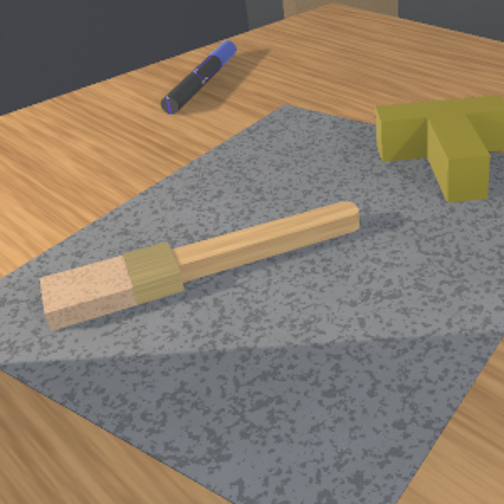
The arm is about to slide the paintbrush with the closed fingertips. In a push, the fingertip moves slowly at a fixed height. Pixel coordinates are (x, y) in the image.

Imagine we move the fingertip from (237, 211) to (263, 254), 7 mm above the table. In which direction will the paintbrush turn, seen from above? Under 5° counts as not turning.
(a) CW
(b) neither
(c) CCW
a
